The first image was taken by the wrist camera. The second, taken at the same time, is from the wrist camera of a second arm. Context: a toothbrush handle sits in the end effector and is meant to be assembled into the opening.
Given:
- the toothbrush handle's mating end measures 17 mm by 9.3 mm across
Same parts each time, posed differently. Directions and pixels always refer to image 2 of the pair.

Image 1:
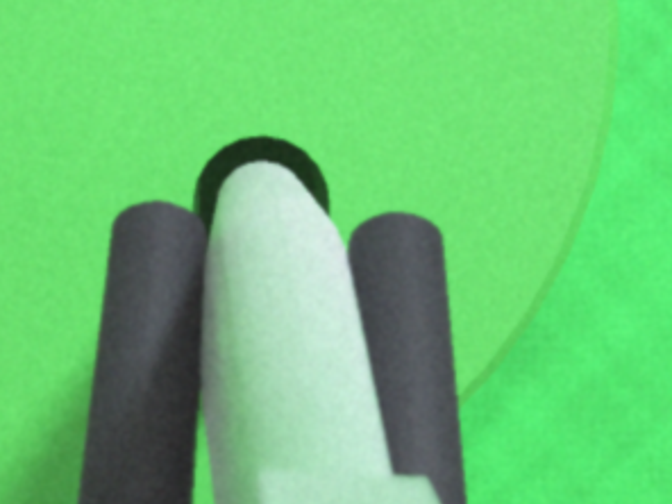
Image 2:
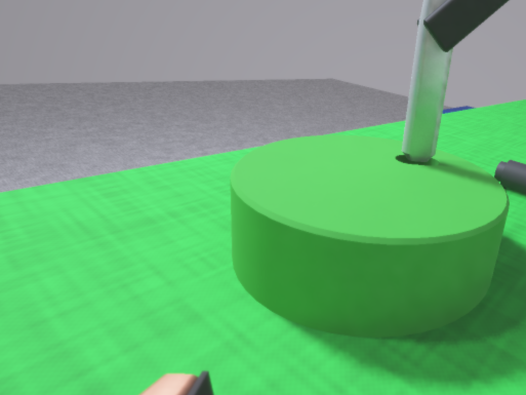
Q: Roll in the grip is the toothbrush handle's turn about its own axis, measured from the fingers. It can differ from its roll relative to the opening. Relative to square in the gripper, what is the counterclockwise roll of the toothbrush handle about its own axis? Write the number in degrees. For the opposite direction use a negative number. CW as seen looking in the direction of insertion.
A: 0
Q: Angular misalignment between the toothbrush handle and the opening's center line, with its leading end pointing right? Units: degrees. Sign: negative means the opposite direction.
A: 0
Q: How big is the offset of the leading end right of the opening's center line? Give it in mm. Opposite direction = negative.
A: 0.0
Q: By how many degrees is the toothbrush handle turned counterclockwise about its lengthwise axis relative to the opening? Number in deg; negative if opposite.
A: 0
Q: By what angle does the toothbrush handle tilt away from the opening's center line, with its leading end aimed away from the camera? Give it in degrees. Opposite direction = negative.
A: 0
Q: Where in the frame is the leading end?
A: [417, 159]
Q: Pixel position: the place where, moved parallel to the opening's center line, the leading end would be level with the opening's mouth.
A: [417, 160]

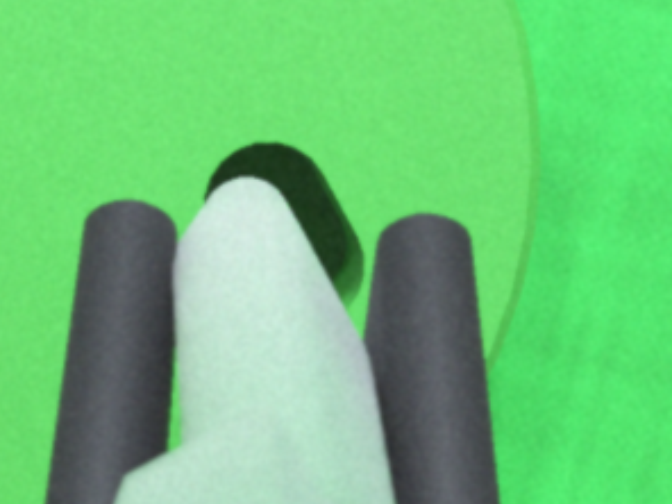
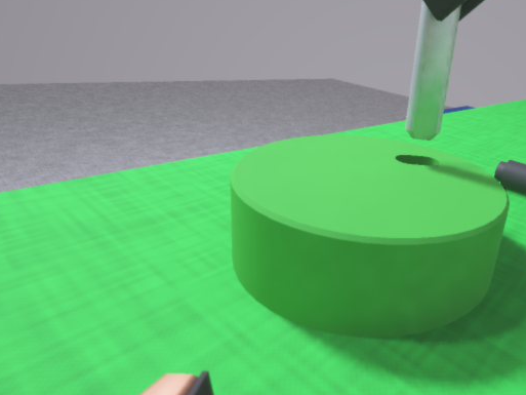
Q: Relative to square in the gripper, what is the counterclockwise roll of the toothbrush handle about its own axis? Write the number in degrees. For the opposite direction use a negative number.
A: 31
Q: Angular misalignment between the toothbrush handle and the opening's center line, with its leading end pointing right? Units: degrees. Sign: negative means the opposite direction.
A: 0
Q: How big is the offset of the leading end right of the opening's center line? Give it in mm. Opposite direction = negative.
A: 0.4
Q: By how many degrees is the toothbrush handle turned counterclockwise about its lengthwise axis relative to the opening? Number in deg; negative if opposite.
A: 0
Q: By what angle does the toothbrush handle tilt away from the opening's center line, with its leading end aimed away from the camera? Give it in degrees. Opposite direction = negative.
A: 0
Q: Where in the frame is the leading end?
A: [421, 138]
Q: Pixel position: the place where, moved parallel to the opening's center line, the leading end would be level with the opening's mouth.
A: [417, 161]

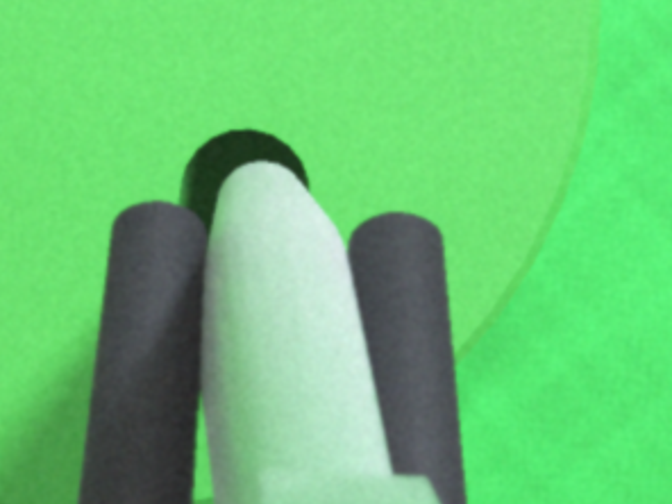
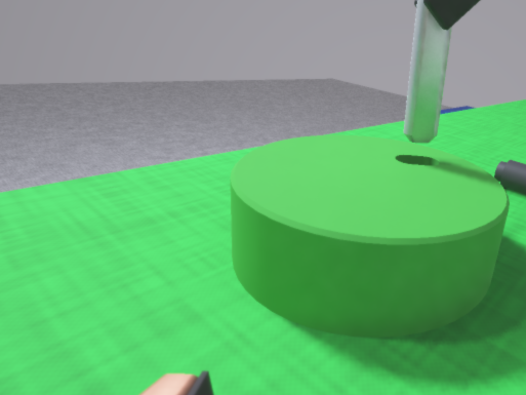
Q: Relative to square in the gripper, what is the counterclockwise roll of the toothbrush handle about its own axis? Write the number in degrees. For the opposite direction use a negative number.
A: 0
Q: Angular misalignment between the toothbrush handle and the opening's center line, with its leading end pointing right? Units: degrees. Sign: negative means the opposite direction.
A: 2
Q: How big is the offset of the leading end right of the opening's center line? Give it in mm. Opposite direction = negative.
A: -0.3
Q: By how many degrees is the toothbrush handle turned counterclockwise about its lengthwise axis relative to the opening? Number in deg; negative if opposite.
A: 4
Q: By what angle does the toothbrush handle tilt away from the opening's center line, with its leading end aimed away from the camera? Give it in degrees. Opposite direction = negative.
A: -1
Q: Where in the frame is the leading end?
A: [419, 141]
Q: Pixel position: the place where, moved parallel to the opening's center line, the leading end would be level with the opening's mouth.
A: [416, 158]

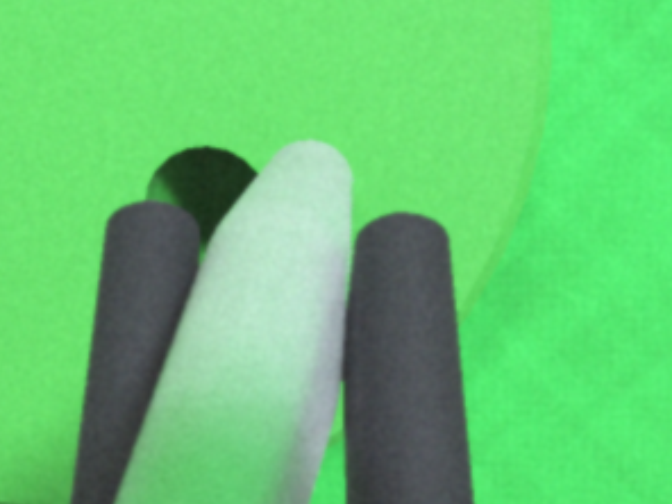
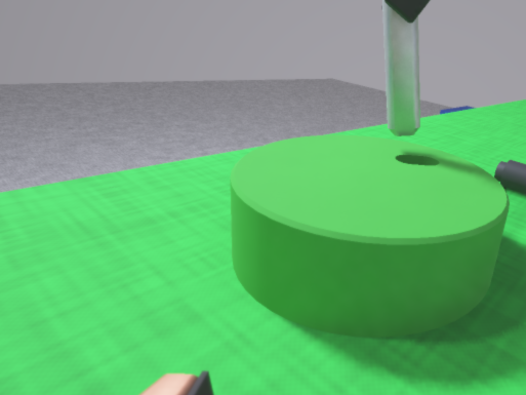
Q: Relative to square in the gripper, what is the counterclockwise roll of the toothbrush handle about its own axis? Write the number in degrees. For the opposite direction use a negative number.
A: 0
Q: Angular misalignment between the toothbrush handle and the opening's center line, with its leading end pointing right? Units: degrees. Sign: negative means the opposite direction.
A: 9
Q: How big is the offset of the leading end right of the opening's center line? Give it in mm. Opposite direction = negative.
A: -8.3
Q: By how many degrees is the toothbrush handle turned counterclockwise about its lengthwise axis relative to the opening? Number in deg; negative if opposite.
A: -1
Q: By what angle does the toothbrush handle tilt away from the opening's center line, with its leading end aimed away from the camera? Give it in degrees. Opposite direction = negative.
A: -4
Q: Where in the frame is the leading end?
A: [404, 135]
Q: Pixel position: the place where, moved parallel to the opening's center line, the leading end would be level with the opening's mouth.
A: [402, 151]

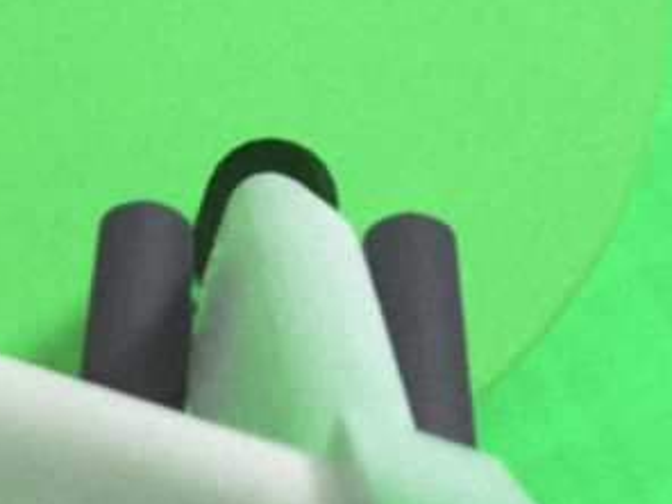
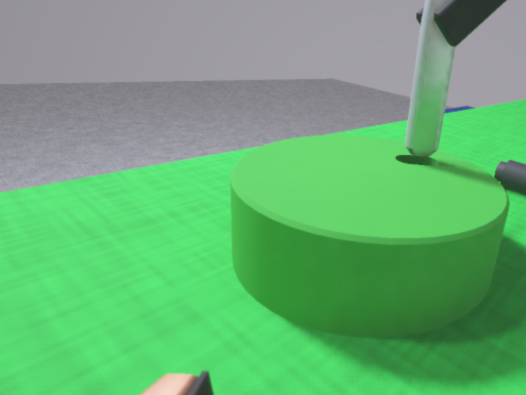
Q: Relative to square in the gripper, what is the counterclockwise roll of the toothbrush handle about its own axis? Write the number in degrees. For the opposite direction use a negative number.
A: -15
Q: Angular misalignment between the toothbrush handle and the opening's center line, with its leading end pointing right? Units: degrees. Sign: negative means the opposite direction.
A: 0
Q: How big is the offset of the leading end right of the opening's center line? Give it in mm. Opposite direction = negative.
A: 1.1
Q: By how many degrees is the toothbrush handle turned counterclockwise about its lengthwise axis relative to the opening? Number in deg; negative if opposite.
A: 0
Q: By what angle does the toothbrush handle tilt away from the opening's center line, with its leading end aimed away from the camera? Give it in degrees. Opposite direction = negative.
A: 0
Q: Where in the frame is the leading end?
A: [420, 154]
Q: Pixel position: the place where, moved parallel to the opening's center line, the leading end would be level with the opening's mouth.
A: [419, 160]

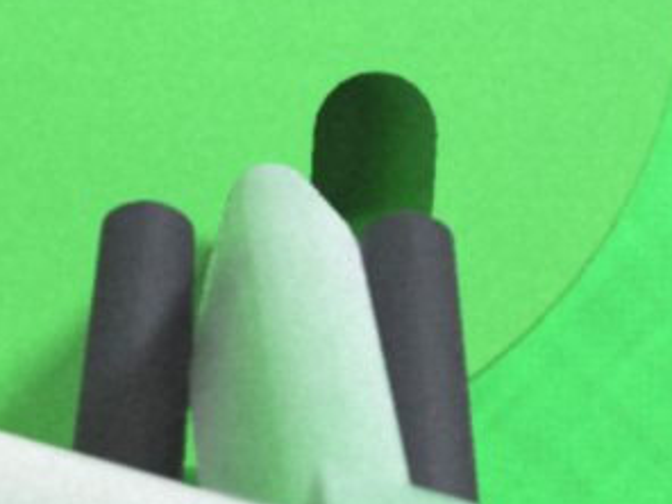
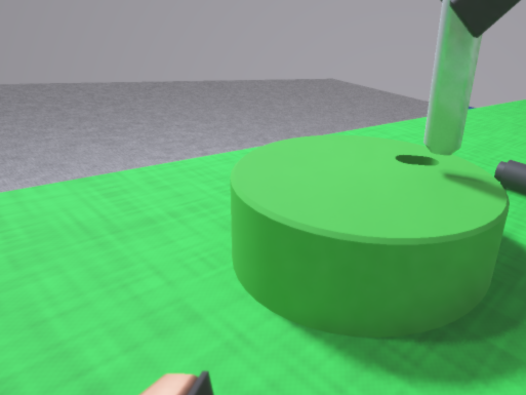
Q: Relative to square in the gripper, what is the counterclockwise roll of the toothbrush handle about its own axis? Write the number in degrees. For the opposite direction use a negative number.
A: -13
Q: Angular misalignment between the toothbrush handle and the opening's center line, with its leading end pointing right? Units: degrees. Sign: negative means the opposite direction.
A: 1
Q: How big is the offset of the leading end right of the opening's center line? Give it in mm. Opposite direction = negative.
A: 10.5
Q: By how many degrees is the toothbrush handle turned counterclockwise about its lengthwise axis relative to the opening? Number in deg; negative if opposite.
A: -13
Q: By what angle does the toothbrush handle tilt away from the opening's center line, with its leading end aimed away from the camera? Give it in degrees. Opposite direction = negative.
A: 11
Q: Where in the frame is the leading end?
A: [440, 152]
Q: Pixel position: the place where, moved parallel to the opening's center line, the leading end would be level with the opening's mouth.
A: [437, 171]
